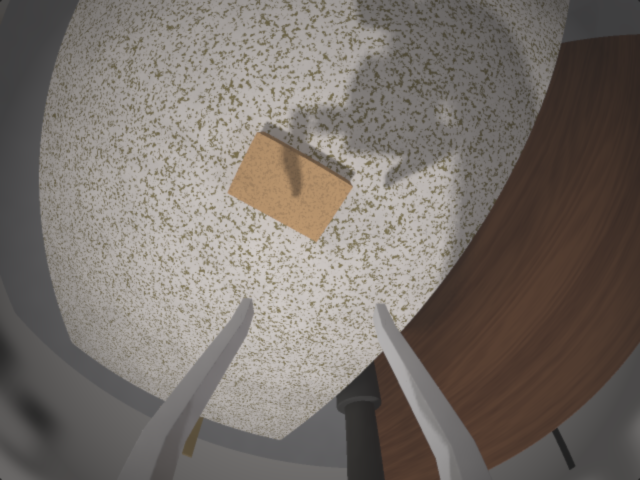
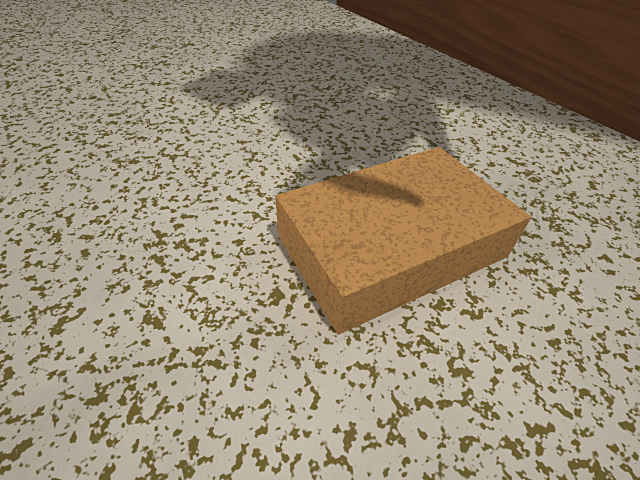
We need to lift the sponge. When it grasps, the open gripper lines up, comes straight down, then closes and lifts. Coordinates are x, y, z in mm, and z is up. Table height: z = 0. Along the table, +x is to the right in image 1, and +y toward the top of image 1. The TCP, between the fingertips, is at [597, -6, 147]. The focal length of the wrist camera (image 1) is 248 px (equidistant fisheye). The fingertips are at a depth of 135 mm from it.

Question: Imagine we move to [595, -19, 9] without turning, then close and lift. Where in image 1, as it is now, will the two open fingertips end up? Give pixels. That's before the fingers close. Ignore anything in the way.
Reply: [283, 232] and [347, 235]

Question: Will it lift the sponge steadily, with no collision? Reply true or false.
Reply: false
